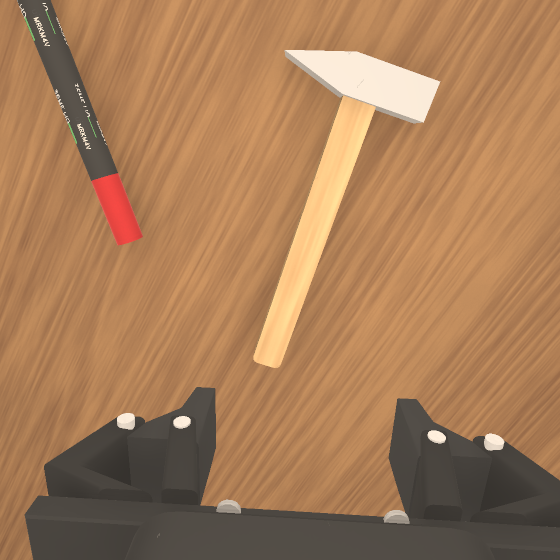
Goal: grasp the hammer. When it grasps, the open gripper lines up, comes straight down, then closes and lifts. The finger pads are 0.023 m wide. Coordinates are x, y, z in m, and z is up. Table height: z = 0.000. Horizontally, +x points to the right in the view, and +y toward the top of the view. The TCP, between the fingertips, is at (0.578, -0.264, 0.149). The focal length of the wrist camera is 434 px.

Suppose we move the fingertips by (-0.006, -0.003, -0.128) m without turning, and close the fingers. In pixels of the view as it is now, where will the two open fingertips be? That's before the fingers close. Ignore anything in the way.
(244, 292) and (338, 297)

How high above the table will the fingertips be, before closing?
0.021 m

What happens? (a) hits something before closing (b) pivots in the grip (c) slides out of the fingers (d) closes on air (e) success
d

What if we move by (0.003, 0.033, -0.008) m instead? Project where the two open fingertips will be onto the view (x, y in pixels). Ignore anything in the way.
(225, 315) and (407, 324)
